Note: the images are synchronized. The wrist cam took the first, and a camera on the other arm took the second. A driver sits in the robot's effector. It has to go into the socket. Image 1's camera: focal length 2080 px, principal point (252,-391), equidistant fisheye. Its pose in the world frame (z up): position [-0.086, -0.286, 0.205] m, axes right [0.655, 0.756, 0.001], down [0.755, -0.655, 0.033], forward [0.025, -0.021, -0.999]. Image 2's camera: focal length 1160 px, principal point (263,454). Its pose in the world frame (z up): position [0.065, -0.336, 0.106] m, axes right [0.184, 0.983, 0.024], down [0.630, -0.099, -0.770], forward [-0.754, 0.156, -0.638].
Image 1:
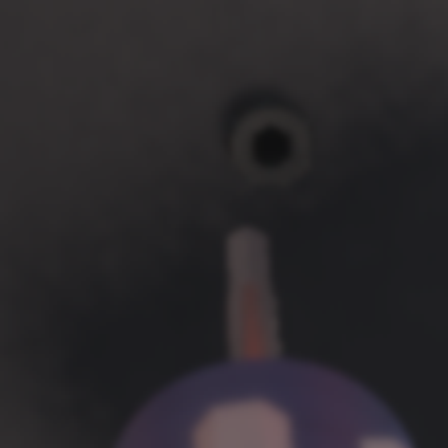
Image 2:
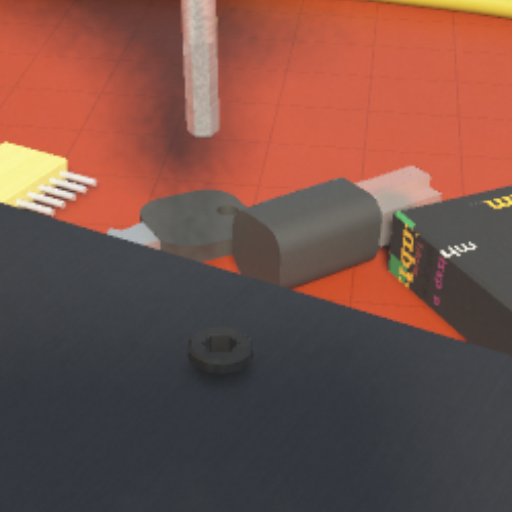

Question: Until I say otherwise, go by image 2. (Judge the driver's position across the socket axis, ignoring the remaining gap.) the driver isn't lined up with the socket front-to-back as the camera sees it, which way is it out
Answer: back, away from the camera
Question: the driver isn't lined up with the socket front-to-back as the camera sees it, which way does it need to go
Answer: forward, toward the camera
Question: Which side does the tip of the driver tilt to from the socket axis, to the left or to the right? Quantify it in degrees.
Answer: Right, 1°
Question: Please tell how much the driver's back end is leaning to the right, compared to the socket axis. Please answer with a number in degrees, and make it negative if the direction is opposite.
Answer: -1
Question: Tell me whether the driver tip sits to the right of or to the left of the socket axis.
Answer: Left
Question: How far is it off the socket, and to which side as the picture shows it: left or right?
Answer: 2 mm to the left
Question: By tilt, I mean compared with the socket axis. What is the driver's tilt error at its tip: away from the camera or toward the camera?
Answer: The tip is off by 5° away from the camera.
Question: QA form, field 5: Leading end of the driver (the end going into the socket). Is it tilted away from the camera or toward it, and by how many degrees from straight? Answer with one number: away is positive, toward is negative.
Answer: 5°
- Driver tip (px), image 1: (247,245)
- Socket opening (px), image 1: (271,146)
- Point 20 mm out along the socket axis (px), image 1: (273,220)
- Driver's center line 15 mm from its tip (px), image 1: (252,334)
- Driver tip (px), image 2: (203,131)
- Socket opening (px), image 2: (220,342)
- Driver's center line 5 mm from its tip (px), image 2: (201,85)
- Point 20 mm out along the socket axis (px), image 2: (220,185)
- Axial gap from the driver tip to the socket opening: 26 mm
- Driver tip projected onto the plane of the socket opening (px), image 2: (205,338)
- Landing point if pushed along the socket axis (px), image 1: (247,148)
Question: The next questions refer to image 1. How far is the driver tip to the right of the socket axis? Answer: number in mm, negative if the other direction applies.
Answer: -2
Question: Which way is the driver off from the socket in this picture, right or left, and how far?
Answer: Left, 2 mm
